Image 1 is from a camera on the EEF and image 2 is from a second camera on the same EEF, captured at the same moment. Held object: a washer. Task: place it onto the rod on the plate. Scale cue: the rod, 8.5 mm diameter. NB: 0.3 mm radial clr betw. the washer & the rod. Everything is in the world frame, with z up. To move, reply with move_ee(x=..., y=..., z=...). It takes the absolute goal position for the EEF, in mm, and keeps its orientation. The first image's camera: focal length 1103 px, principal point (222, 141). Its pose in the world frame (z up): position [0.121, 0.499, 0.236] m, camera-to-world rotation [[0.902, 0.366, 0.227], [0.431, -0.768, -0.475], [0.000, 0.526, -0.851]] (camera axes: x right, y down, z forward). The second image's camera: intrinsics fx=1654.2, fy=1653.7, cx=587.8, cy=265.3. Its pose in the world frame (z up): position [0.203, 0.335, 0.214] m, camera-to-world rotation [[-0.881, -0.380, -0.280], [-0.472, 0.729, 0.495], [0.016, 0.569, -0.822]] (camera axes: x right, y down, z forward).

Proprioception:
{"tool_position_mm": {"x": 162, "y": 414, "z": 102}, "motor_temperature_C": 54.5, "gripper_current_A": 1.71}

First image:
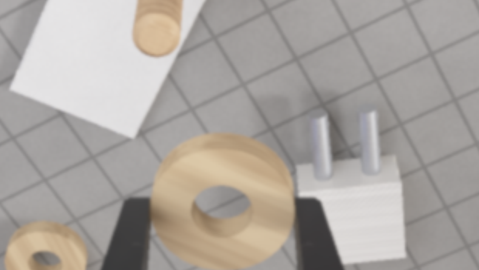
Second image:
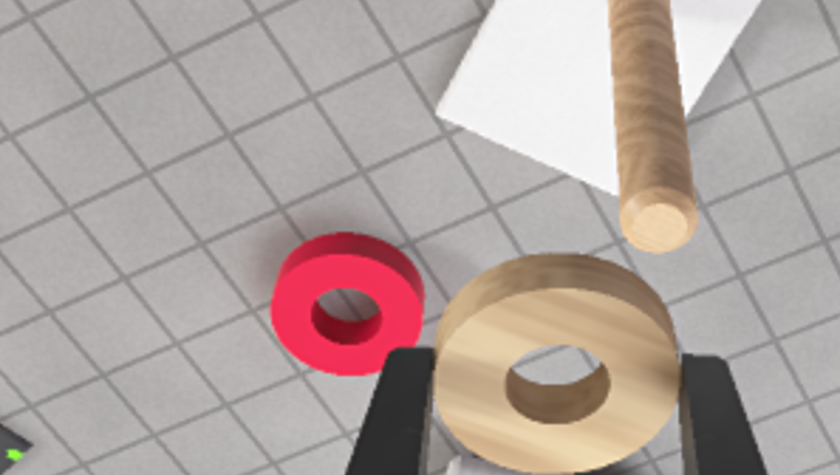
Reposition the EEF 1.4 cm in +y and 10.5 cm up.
move_ee(x=162, y=428, z=207)
